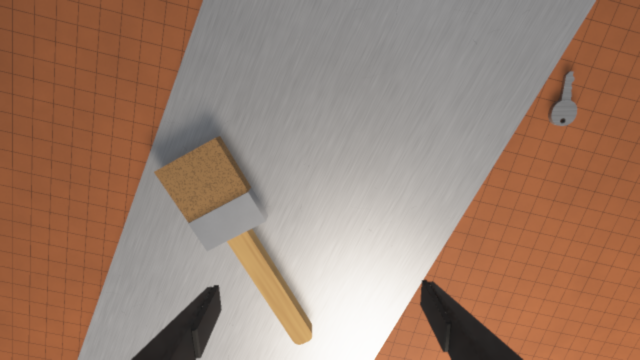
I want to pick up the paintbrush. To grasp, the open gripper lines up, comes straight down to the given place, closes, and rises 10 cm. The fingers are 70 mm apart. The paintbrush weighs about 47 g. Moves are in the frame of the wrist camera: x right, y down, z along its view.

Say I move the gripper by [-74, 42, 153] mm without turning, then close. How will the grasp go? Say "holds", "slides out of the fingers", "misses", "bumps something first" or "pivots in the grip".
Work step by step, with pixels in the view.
Open fingertips: [185, 281] and [271, 279]
Their height above the table: 7 mm
Way in: a finger hits the paintbrush at [271, 277].
Answer: bumps something first
